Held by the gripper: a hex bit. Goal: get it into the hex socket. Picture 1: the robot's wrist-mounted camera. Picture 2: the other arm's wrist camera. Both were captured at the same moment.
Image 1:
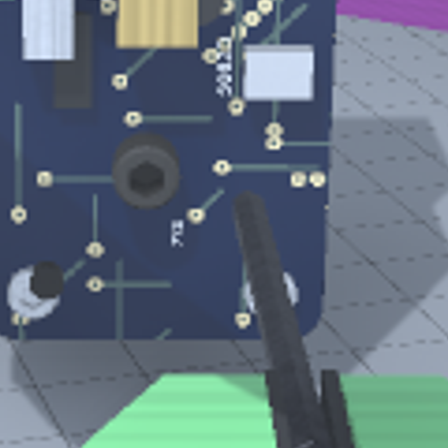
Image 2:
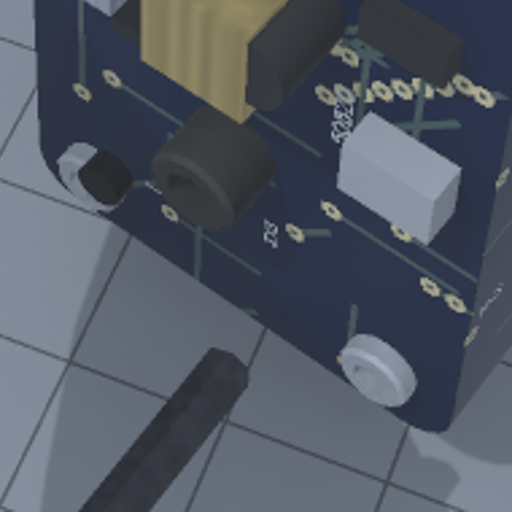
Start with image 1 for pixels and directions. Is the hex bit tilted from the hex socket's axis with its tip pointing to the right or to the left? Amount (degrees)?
Left, 2°
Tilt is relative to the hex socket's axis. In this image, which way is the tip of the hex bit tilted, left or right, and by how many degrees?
Left, 2 degrees
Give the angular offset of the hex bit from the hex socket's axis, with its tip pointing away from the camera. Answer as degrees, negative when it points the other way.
0
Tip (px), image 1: (247, 205)
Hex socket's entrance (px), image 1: (146, 179)
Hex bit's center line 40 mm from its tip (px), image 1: (294, 388)
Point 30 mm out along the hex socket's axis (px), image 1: (151, 298)
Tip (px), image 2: (231, 364)
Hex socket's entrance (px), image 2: (188, 195)
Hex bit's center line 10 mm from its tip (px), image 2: (131, 489)
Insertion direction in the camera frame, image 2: [0.62, -0.57, 0.55]
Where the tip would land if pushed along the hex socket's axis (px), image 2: (308, 273)
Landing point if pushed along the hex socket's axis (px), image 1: (242, 177)
